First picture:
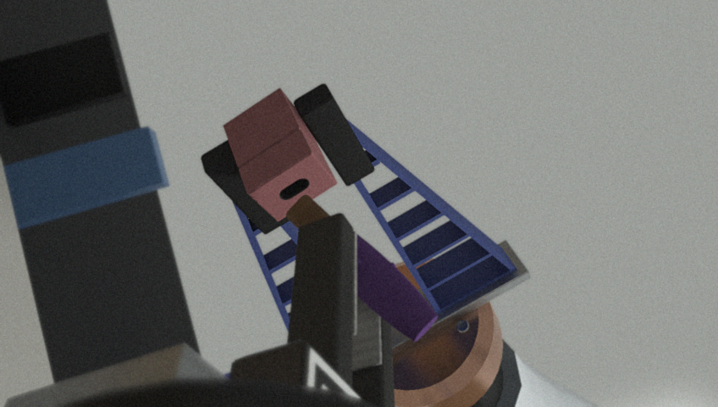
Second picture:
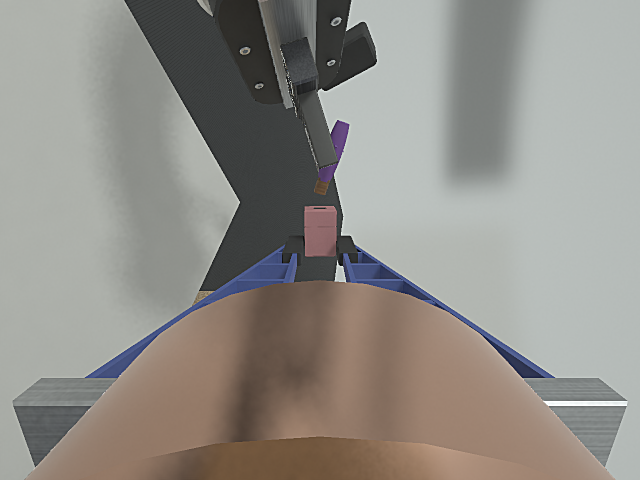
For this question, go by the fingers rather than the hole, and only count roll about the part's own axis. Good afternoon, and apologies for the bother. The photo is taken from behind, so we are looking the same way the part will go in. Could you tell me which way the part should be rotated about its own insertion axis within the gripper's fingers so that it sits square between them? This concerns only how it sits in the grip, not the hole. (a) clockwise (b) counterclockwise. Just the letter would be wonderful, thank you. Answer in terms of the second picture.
a

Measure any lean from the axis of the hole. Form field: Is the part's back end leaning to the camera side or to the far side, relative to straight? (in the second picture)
The back end leans 12° to the camera side.

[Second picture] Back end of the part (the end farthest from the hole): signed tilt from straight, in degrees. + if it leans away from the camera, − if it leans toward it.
-12°

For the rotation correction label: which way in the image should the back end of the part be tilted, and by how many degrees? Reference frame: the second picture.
Left, 18°

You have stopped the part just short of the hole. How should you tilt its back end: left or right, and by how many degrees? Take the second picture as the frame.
Left, 18°

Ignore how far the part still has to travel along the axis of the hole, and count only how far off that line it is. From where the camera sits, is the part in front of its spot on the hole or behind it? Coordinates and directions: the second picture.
behind

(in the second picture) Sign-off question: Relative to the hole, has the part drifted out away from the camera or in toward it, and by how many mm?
Out away from the camera, 3 mm

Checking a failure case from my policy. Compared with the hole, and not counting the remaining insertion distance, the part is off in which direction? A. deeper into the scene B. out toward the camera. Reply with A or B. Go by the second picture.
A
